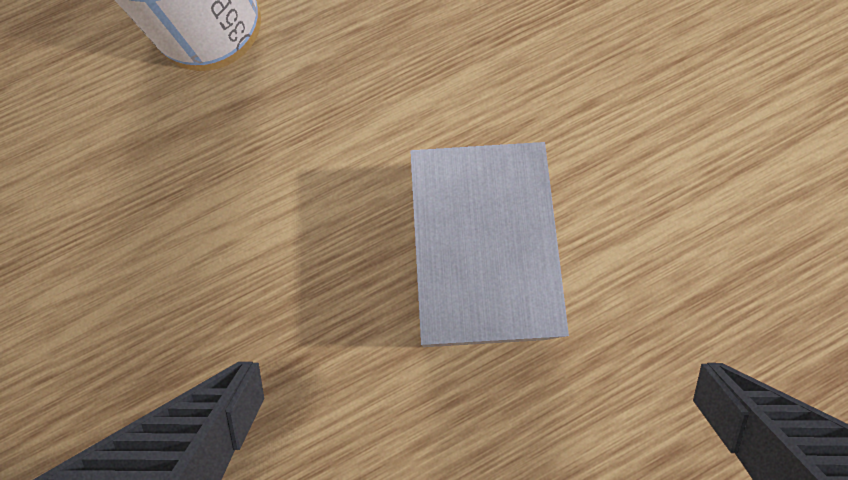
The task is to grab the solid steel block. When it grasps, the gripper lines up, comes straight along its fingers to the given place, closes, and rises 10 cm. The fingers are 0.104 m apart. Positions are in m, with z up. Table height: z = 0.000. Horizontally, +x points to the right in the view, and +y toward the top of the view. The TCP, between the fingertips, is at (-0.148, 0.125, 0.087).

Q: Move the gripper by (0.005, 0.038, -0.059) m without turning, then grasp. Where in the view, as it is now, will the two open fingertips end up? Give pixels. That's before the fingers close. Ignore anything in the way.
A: (337, 268) and (616, 267)

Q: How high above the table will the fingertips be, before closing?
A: 0.028 m

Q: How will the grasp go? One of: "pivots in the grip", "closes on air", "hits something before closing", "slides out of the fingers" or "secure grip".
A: secure grip
